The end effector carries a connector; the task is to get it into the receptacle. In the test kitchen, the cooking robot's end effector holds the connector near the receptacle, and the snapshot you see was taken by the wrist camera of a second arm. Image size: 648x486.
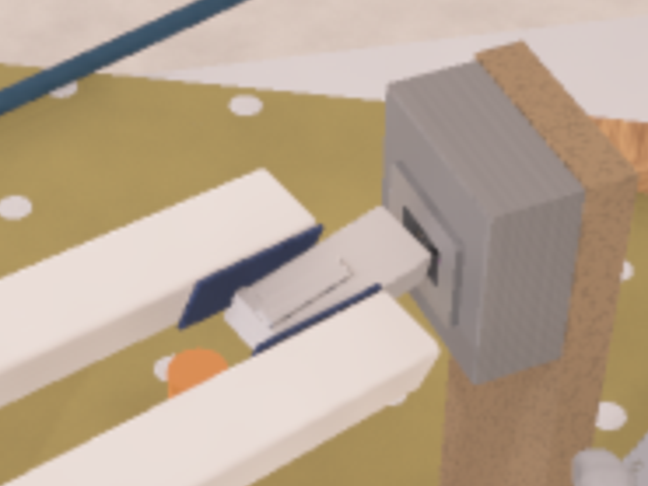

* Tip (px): (402, 242)
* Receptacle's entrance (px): (420, 245)
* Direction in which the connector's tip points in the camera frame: [0.72, -0.52, 0.47]
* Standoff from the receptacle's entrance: 2.0 mm
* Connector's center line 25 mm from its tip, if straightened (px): (238, 290)
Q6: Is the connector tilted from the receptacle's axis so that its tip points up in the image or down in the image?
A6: Up
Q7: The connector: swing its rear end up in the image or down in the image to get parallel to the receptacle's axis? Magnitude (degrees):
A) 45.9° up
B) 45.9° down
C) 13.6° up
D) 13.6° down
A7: C
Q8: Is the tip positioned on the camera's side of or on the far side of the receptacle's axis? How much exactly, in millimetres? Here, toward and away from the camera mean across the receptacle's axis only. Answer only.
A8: Far side, 1.1 mm
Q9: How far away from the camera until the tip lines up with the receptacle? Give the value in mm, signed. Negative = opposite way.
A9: -1.1
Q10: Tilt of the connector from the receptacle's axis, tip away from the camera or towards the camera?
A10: Away
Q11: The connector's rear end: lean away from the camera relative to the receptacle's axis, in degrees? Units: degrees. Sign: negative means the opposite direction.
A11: -13.7
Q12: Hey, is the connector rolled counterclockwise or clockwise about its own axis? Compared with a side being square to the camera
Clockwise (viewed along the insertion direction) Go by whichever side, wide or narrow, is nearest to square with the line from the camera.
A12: Counterclockwise
